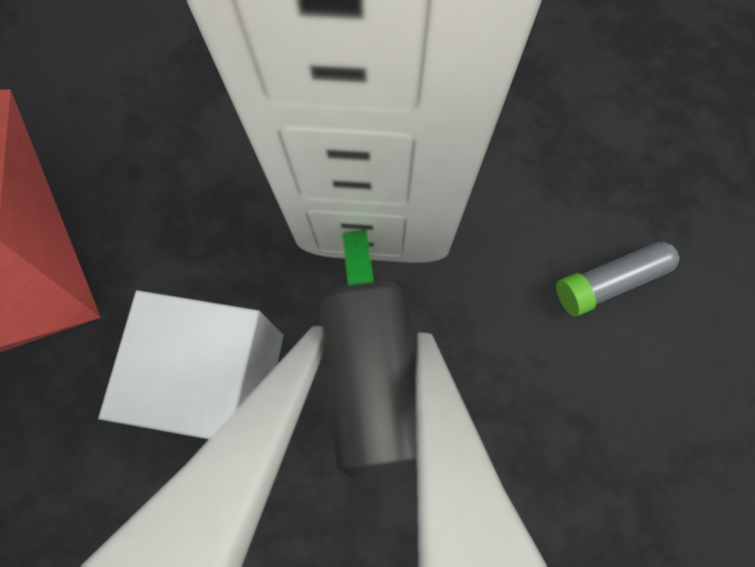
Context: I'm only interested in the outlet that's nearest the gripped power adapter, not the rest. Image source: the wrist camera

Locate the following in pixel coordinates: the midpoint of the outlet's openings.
(358, 235)

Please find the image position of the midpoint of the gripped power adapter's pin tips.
(356, 240)

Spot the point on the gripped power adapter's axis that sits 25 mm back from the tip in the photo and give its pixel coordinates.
(367, 332)

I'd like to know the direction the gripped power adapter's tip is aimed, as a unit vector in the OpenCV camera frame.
[-0.13, -0.95, 0.27]

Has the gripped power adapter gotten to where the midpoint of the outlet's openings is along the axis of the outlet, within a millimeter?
yes

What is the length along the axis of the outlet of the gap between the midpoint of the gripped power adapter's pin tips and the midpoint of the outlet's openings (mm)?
0.7

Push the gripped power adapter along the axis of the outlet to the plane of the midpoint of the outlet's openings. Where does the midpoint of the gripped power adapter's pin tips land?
(356, 237)

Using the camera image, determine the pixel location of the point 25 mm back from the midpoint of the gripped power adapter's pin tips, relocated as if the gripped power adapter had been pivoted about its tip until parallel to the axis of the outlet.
(348, 333)

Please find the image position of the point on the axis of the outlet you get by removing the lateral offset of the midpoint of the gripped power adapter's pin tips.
(358, 238)

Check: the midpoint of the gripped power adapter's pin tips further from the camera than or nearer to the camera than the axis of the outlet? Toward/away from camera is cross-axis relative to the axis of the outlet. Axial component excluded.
further

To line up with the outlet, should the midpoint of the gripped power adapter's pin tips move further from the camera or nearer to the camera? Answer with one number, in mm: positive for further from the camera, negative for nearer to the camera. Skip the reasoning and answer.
-1.8

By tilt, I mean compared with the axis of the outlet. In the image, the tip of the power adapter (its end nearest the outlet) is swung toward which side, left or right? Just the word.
left

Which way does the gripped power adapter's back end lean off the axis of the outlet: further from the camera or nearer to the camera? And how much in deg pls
1.3° nearer

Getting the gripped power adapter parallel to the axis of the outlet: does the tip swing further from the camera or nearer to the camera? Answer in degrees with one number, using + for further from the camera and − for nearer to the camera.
-1.3
